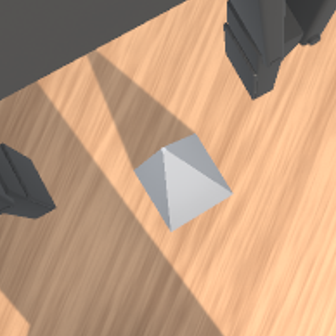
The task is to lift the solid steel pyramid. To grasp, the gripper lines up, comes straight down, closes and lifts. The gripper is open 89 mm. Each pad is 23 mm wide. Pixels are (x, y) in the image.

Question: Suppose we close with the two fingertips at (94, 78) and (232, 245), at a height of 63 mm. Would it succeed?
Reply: Yes
